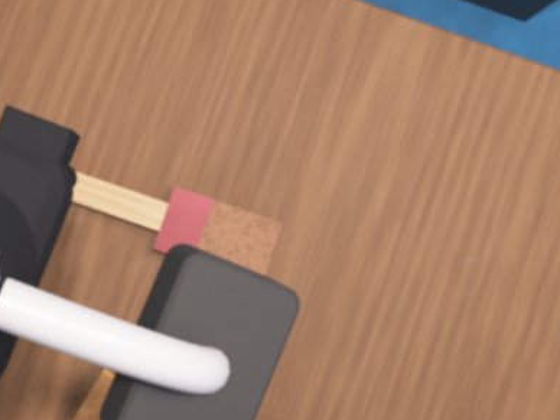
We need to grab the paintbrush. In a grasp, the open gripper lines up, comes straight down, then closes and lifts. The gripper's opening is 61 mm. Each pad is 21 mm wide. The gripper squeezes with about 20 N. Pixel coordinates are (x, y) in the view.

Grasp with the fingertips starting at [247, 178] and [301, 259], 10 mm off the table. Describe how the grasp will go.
It slips out as the fingers close.
